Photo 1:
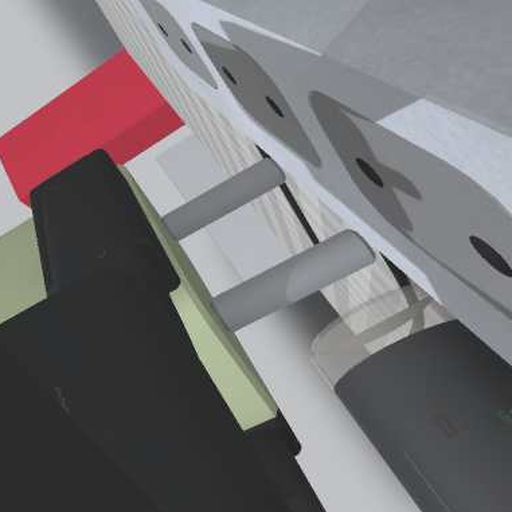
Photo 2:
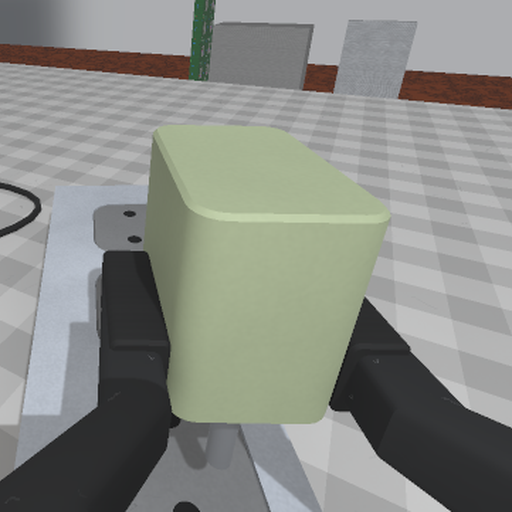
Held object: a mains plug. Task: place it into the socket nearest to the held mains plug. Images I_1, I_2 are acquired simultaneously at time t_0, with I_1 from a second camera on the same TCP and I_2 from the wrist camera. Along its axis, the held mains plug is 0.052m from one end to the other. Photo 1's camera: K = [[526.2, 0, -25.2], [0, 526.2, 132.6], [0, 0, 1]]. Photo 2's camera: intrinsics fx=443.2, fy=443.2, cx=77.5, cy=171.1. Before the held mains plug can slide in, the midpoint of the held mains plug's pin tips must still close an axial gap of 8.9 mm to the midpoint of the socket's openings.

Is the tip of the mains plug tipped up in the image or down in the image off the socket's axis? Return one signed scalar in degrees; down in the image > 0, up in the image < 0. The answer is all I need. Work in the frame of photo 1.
1
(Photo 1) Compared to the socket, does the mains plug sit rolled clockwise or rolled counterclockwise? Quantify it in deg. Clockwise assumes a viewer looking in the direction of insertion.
0°
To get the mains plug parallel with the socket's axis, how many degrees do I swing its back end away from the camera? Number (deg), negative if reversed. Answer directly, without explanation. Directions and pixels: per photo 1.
1
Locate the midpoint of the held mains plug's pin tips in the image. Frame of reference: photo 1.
(315, 201)
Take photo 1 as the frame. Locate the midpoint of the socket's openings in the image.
(422, 208)
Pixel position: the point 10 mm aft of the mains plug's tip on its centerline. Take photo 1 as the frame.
(245, 238)
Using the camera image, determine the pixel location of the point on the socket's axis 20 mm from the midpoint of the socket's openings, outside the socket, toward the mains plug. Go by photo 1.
(272, 288)
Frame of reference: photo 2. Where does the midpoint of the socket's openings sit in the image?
(177, 461)
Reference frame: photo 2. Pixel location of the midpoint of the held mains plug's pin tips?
(203, 410)
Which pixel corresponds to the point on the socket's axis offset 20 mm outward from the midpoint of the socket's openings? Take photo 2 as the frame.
(184, 386)
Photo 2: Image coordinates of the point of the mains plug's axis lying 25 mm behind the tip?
(222, 306)
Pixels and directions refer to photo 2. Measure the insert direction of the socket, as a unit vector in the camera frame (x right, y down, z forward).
[0.02, 0.92, 0.39]
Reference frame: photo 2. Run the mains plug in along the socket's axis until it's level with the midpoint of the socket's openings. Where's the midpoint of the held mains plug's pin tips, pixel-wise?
(199, 441)
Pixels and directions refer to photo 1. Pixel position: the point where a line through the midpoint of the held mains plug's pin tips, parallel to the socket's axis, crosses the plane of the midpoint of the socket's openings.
(382, 163)
